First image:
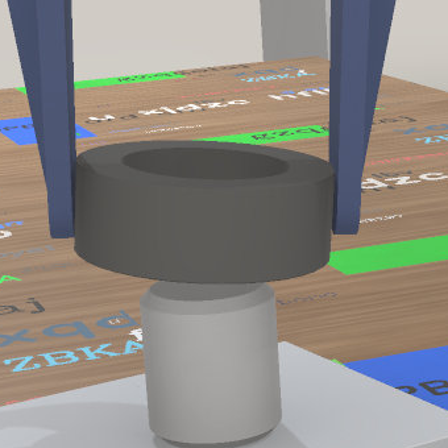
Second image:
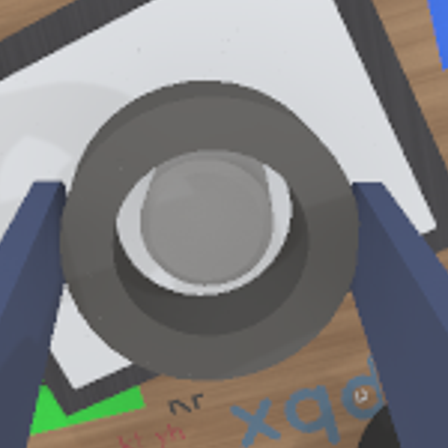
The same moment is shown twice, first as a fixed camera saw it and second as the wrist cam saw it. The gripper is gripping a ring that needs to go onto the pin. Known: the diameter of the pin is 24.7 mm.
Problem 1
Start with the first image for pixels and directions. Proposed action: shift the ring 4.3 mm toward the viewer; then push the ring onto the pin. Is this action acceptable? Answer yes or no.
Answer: No. Tilt the ring's tail end 6.0° to the left, pivoting on its leading end. Then make that move, and push it straight on.
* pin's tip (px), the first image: [206, 285]
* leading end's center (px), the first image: [202, 251]
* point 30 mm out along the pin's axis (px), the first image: [195, 123]
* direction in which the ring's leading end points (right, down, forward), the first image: [-0.05, 0.97, 0.22]
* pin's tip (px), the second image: [206, 227]
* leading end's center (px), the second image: [203, 213]
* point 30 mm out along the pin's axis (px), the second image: [199, 291]
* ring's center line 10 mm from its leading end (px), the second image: [207, 232]
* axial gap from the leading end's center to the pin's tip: 5.3 mm
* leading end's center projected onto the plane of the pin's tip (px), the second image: [204, 204]
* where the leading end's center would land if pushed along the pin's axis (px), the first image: [204, 279]
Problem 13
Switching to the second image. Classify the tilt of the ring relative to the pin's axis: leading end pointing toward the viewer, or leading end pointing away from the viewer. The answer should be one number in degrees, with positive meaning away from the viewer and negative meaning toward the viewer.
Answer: 0.6
